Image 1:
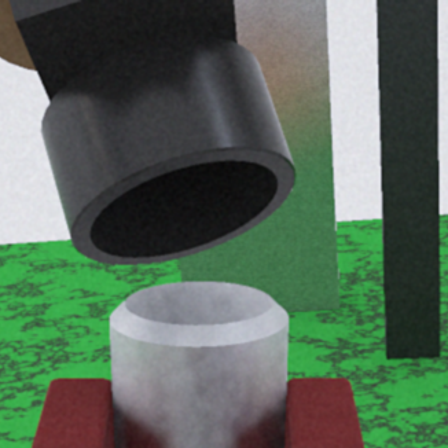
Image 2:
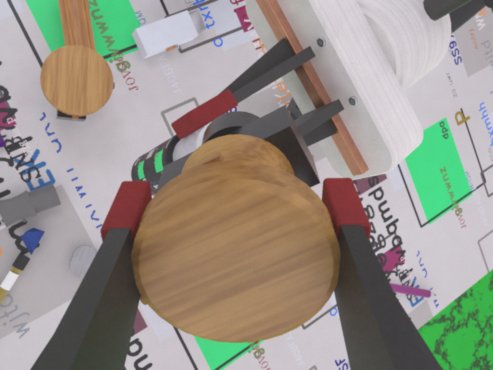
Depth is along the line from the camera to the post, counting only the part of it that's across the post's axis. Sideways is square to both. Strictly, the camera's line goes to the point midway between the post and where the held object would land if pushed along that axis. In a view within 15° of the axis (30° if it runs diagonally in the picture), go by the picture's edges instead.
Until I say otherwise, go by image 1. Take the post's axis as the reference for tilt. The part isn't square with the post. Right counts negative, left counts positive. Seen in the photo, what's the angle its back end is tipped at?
16°
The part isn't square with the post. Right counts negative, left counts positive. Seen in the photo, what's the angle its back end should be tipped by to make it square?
-16°
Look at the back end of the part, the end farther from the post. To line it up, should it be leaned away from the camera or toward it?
Toward it
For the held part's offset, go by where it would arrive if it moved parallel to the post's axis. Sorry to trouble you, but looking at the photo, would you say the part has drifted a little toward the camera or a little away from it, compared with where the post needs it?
toward
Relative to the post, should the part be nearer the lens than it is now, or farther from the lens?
Farther
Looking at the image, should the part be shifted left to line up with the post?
No
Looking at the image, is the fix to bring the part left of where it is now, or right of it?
The fix is to bring it right.
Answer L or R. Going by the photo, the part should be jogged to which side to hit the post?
R
